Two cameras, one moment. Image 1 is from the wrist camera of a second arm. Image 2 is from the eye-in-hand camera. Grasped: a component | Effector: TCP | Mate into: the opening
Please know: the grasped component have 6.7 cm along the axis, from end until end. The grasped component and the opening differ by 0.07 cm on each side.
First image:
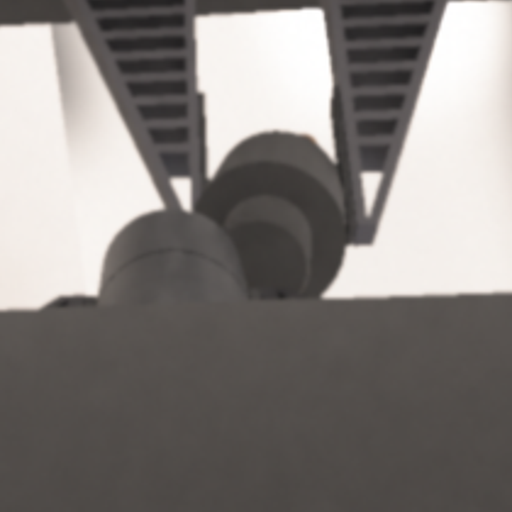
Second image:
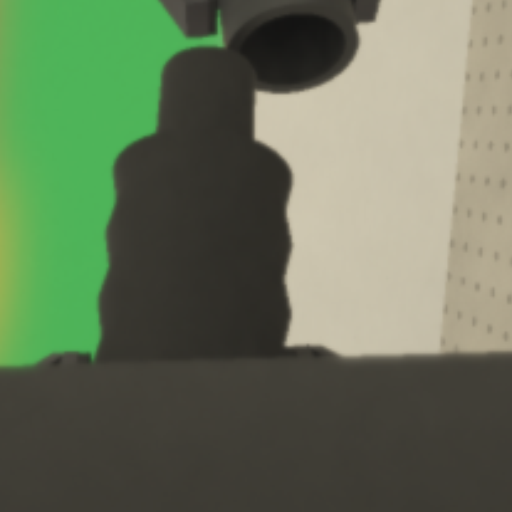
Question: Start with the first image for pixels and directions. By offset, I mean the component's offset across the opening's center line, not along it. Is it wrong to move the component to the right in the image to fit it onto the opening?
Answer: Yes
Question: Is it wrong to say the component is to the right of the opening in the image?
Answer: No
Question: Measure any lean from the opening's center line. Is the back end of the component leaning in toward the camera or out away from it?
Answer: away
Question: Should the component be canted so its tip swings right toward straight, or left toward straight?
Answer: Right
